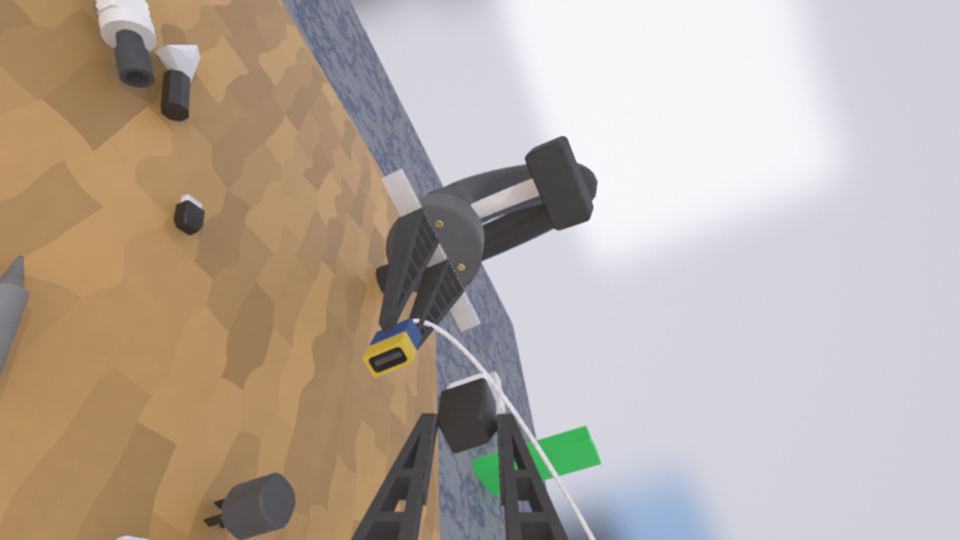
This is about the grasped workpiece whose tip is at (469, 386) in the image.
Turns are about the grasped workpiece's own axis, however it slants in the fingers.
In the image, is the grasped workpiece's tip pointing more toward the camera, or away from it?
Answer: Away

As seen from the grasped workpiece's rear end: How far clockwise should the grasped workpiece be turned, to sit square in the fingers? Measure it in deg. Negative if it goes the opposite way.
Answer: 21

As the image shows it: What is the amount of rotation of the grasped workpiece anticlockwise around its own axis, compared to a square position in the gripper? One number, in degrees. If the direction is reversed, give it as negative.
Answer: 21

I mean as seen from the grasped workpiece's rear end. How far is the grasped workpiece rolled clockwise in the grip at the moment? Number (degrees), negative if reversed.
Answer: -21

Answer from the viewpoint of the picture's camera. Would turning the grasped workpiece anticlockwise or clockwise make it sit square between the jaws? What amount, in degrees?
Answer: Clockwise, 21°
